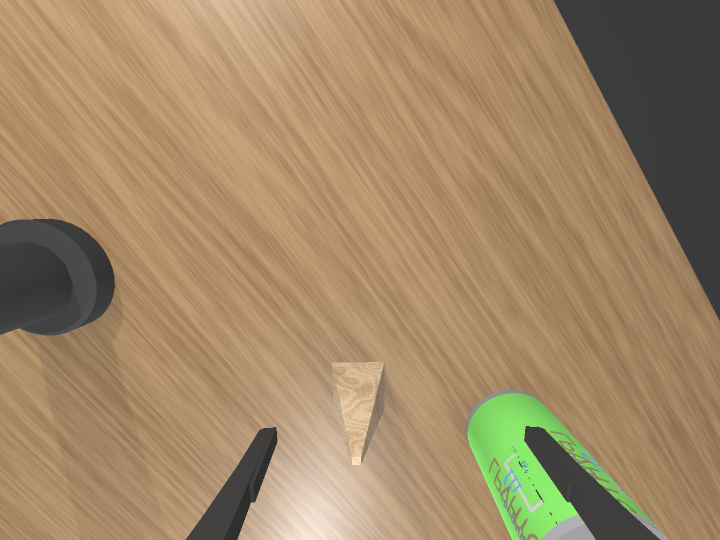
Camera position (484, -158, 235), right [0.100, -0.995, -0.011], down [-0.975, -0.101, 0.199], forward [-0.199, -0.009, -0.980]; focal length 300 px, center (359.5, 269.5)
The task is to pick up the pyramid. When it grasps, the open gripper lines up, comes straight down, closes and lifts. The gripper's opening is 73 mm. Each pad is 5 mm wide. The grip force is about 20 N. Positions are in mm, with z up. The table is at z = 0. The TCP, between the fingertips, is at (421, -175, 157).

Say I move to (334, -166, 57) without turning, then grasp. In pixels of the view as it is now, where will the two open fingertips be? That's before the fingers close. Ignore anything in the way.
(299, 434) and (406, 433)

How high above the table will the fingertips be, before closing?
57 mm

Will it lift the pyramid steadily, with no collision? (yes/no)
yes
